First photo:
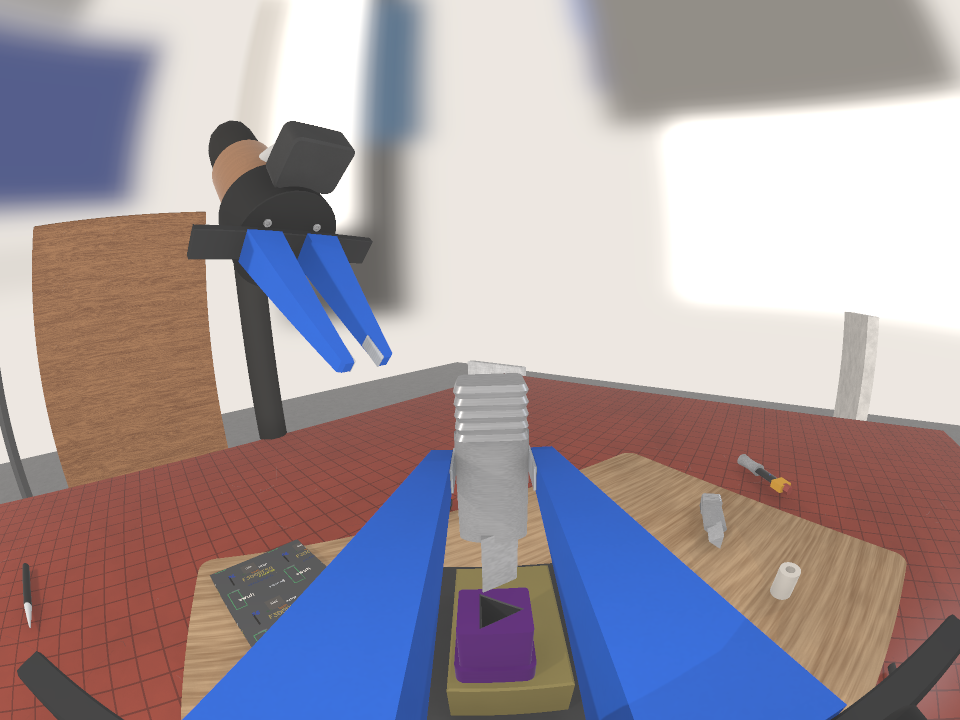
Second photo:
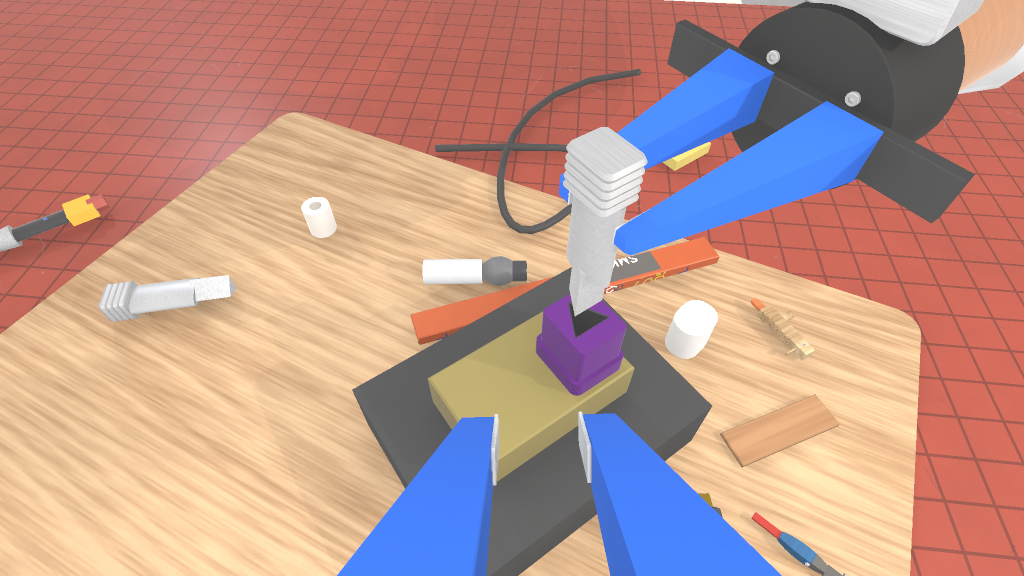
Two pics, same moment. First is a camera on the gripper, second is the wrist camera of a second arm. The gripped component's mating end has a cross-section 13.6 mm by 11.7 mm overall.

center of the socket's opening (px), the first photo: (494, 610)
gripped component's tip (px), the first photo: (494, 579)
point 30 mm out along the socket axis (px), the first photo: (493, 547)
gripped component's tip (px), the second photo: (581, 302)
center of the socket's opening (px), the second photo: (584, 318)
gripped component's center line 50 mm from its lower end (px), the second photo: (597, 204)
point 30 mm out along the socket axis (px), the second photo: (592, 269)
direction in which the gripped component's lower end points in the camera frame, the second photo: [0.00, 0.63, 0.78]
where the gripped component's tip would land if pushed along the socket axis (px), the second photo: (578, 321)
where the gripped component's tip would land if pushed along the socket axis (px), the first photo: (494, 604)
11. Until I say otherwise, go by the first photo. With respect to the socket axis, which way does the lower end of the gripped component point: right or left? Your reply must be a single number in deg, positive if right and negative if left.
0
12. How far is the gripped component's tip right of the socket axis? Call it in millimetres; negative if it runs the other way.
0.0
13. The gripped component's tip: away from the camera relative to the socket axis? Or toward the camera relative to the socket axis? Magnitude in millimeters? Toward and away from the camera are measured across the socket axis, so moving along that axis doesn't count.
away, 2.9 mm
